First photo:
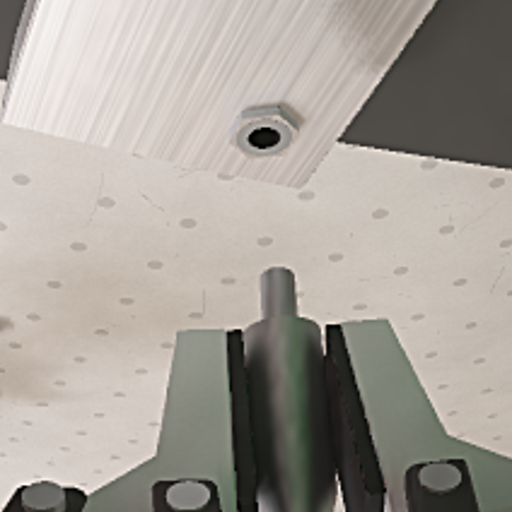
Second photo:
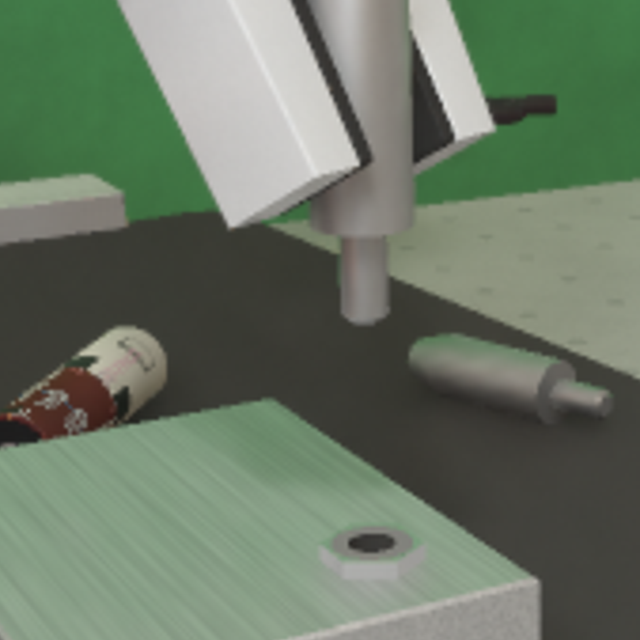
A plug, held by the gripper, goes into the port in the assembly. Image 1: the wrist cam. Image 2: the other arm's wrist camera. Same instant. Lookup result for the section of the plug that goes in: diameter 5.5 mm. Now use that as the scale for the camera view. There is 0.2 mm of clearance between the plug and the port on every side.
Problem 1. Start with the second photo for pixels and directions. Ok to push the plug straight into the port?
Yes. It's lined up and straight, so guide it straight in.
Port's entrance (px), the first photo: (264, 138)
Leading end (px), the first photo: (276, 272)
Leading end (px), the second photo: (365, 319)
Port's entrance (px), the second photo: (372, 543)
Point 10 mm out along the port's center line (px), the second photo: (369, 465)
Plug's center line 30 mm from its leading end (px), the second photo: (355, 49)
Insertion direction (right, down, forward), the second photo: [0.01, 0.91, 0.41]
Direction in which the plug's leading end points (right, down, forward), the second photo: [0.01, 0.91, 0.41]
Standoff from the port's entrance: 27.9 mm
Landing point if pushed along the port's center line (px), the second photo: (372, 543)
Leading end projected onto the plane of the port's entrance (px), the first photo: (264, 138)
